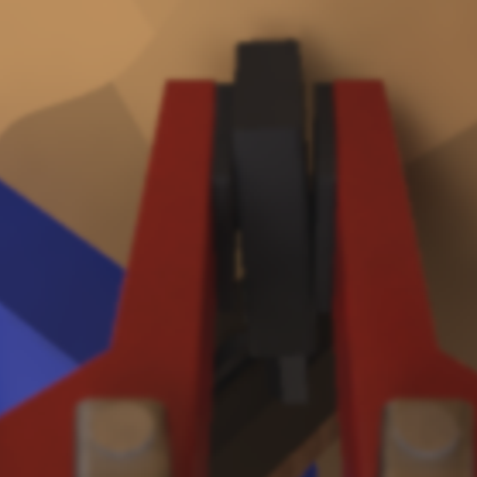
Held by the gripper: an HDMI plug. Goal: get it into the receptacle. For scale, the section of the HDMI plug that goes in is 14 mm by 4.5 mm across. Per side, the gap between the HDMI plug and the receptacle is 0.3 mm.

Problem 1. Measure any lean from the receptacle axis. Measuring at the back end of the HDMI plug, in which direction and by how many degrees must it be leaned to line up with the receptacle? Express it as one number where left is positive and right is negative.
-2°

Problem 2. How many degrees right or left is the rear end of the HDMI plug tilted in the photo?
2° left.

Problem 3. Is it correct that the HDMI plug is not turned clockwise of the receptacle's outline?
Yes

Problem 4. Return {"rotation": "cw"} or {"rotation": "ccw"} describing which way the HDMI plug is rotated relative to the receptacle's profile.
{"rotation": "ccw"}

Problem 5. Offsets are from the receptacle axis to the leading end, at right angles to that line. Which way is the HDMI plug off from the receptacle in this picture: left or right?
right
